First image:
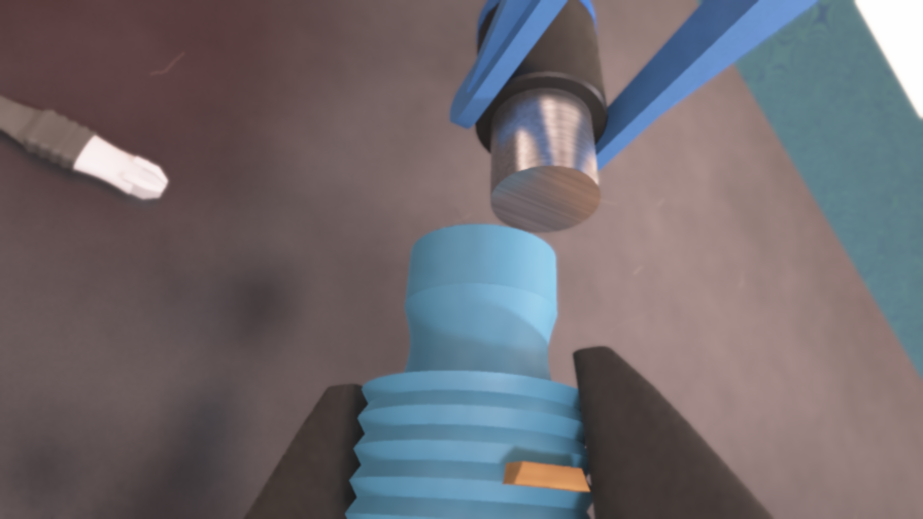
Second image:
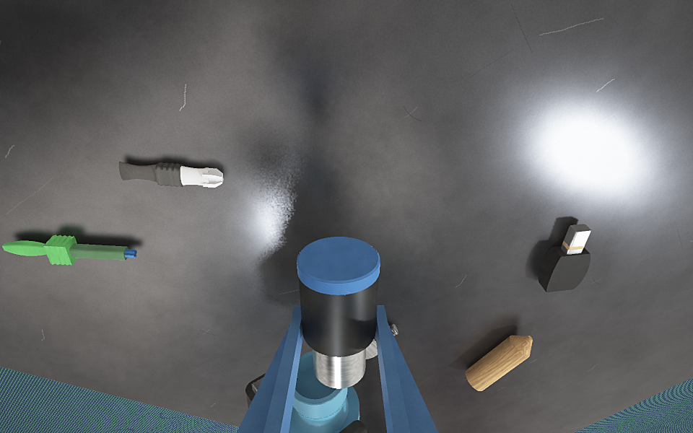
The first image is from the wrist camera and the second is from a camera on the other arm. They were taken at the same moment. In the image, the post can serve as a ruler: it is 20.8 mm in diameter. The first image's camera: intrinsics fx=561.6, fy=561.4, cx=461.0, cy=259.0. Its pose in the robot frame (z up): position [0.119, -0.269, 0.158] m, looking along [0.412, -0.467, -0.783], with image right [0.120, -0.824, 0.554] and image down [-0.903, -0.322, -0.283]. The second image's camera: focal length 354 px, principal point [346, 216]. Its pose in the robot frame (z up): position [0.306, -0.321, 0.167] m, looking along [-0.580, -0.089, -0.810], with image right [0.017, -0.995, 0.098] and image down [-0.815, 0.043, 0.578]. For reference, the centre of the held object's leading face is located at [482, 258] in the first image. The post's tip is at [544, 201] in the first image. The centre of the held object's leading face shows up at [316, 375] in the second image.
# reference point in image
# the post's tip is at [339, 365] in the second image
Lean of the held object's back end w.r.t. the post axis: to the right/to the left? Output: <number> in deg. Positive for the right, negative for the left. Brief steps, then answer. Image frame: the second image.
Leading end at [316, 375]
30 mm back along its center line: [321, 412]
If it were straight, that would be at [319, 419]
The difference has a component of 2.4 px to the right
At about 2.12 px/mm, that's 2.4 / 2.12 = 1.1 mm
Its back end leans asin(1.1 / 30) = 2° that way, so its leading end points to the left
So: 2
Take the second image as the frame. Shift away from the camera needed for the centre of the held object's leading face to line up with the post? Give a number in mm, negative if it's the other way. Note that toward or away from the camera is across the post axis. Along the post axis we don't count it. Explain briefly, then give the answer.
The second image: leading end at [316, 375], post at [339, 365]
The first image: leading end at [482, 258], post at [544, 201]
Let g be the gap along the axis, d the offset away from the second image's camera, and s the offset to the right in the second image
s ≈ -9.6 mm
In the second image it looks 3.6 mm out along the axis: 0.65 g - 0.76 d - 0.04 s = 3.6
In the first image it looks 9.3 mm out along the axis: 0.79 g + 0.45 d + 0.41 s = 9.3
Solving: g = 12.9 mm, d = 6.8 mm
So: -6.8
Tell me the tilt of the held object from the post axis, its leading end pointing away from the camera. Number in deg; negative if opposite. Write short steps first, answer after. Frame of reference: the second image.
Leading end at [316, 375]
30 mm back along its center line: [321, 412]
If it were straight, that would be at [319, 419]
The difference has a component of 6.3 px further from the camera
At about 2.0 px/mm, that's 6.3 / 2.0 = 3.2 mm
Its back end leans asin(3.2 / 30) = 6° that way, so its leading end points nearer to the camera
So: -6
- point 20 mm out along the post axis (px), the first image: [550, 294]
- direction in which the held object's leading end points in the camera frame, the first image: [0.06, -0.90, 0.43]
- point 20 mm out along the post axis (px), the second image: [339, 398]
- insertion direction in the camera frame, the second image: [0.00, -0.89, -0.45]
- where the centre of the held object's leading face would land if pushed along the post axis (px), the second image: [315, 354]
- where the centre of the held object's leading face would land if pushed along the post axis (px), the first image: [483, 201]
